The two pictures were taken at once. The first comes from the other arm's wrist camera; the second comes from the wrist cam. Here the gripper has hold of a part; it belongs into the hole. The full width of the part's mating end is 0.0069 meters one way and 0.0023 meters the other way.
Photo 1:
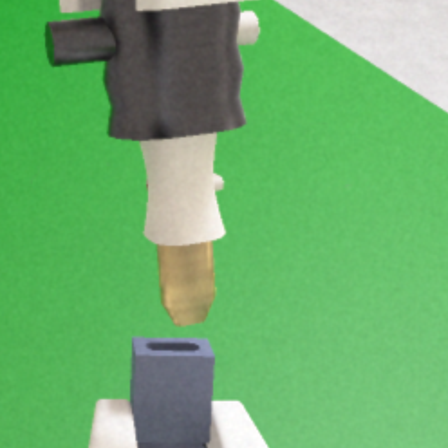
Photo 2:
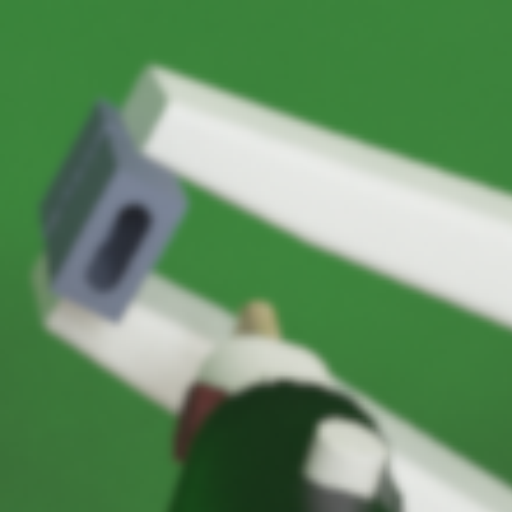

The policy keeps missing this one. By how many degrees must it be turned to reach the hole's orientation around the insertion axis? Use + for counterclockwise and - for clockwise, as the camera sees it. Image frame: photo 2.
-12°
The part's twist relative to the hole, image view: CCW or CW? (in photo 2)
CCW
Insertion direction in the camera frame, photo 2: [-0.05, -0.10, 0.99]
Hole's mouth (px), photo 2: (118, 247)
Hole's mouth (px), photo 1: (172, 346)
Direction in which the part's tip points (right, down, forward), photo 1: [0.09, 0.98, 0.19]
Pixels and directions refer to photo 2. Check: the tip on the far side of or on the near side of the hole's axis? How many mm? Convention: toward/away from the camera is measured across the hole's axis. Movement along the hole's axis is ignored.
6.1 mm to the far side
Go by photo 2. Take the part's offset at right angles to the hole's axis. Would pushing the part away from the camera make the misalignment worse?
Yes
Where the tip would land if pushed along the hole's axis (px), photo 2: (230, 297)
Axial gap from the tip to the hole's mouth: 7.1 mm
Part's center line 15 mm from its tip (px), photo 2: (262, 432)
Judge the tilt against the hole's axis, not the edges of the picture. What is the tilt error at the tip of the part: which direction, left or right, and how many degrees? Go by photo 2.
Right, 5°
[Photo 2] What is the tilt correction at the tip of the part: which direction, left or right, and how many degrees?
Left, 5°
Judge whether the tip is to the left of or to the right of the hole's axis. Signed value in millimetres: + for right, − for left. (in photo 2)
6.5
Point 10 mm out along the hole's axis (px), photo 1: (176, 274)
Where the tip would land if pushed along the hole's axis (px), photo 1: (187, 377)
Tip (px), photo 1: (189, 322)
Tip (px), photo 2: (243, 329)
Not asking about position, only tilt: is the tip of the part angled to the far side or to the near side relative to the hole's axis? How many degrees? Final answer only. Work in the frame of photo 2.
5 degrees to the near side
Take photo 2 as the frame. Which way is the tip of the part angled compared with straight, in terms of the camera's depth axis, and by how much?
Toward the camera, 5°
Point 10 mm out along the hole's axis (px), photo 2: (129, 290)
